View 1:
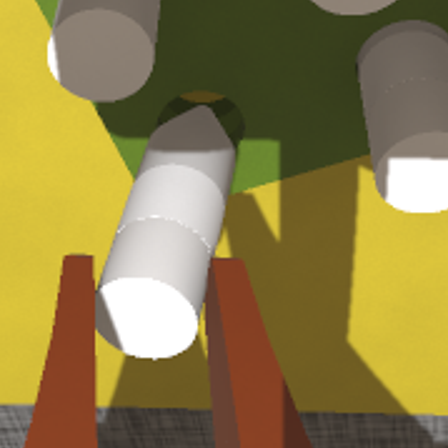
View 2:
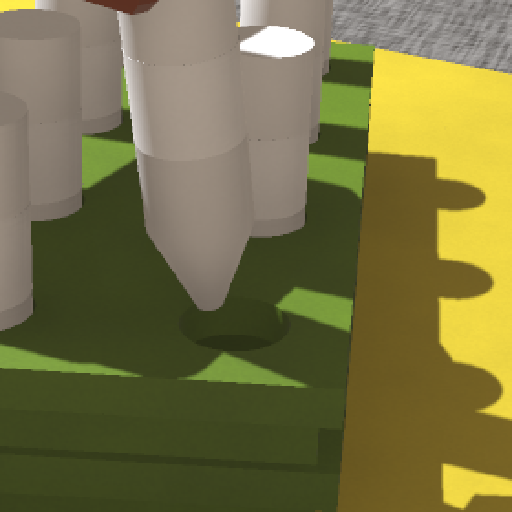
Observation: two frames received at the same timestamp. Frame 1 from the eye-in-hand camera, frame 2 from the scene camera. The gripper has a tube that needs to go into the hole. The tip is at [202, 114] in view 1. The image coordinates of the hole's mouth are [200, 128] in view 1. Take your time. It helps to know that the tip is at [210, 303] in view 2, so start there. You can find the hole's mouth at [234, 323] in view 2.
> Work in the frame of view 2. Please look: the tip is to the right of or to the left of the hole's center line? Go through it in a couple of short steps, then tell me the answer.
Tip at [210, 303], hole at [234, 323]
Gap along the axis ≈ 2.0 mm
Pushed straight in, it lands at [209, 315]
Its miss has a component of 25.2 px to the left
Scale that way ≈ 6.57 px/mm
Offset = 25.2 / 6.57 = 3.8 mm
Final answer: Left

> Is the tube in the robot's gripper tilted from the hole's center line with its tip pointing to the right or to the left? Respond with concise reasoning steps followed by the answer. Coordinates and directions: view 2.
Tip at [210, 303]
30 mm back along its center line: [190, 130]
If it were straight, that would be at [214, 122]
The difference has a component of 23.7 px to the left
At about 6.95 px/mm, that's 23.7 / 6.95 = 3.4 mm
Its rear end leans asin(3.4 / 30) = 7° that way, so its tip points to the right
Final answer: Right

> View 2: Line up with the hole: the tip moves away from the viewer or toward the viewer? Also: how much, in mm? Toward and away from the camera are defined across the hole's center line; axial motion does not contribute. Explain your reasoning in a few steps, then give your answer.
View 2: tip at [210, 303], hole at [234, 323]
View 1: tip at [202, 114], hole at [200, 128]
Let g be the gap along the axis, d the offset away from view 2's camera, and s the offset to the right in view 2
s ≈ -3.8 mm
In view 2 it looks 2.9 mm out along the axis: 0.87 g + 0.49 d = 2.9
In view 1 it looks 0.3 mm across the axis (right is positive): 0.87 d + 0.49 s = 0.3
Solving: g = 1.9 mm, d = 2.5 mm
Final answer: Toward, 2.5 mm

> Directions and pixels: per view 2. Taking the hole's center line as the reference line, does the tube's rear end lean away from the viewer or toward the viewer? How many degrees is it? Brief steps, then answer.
If it were straight, the tube would be seen about 62° from end-on
It's seen about 57° from end-on
Its rear end leans 62 - 57 = 5° toward the viewer, so its tip points away from the viewer
Final answer: Toward, 5°
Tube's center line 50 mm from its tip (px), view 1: [154, 282]
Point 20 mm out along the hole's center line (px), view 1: [197, 193]
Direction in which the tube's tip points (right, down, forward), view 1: [0.27, -0.63, 0.73]
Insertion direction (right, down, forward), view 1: [0.14, -0.68, 0.72]
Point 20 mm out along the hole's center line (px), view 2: [238, 204]
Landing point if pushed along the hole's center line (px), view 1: [202, 108]
